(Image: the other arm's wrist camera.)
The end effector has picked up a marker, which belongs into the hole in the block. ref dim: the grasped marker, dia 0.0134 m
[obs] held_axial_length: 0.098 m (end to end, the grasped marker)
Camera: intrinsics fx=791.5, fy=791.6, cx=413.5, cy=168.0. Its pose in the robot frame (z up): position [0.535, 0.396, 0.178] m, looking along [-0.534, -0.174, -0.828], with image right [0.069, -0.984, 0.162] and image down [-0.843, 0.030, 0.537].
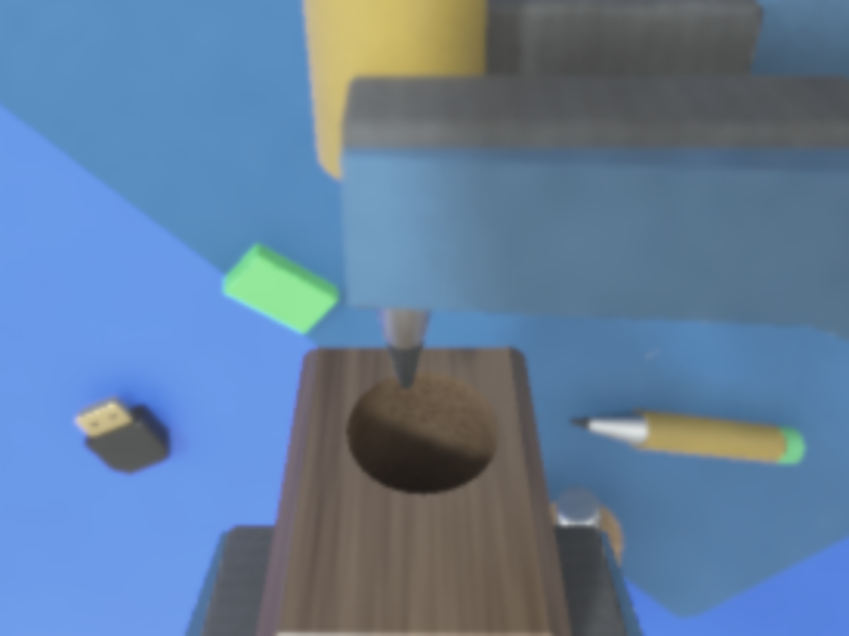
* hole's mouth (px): (422, 428)
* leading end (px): (406, 384)
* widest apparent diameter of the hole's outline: 153 px
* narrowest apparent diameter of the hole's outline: 122 px
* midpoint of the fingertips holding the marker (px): (359, 120)
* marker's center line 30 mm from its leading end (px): (398, 121)
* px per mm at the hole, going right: 8.8
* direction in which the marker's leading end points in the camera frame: [0.02, 0.85, 0.53]
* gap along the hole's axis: 12.0 mm
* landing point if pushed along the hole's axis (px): (406, 463)
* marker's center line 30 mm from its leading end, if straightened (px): (404, 120)
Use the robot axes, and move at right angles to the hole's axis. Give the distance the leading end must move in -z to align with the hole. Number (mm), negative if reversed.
4.4
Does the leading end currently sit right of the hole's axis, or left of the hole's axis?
left
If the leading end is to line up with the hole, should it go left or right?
right
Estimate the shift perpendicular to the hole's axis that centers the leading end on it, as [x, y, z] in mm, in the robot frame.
[0.0, -2.5, -4.4]
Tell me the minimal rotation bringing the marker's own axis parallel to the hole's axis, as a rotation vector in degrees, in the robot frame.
[0, 0, -1]
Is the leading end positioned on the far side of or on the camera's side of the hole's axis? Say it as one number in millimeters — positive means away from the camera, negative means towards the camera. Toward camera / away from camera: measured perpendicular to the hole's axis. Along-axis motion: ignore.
-4.7
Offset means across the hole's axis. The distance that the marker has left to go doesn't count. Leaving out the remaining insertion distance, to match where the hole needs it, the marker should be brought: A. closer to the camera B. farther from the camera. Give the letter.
B
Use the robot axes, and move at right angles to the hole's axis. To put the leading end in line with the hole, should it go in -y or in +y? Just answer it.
-y
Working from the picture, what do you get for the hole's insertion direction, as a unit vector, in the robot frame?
[-1.00, -0.07, 0.03]
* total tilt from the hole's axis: 1 degree
